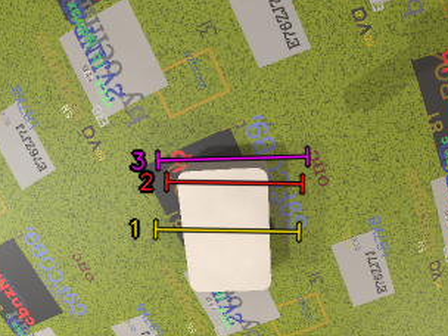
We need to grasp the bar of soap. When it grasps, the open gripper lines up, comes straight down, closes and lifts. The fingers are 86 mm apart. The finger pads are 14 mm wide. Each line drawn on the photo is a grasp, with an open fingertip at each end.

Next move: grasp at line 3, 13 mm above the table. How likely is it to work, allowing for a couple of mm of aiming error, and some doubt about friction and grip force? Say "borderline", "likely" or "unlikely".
unlikely
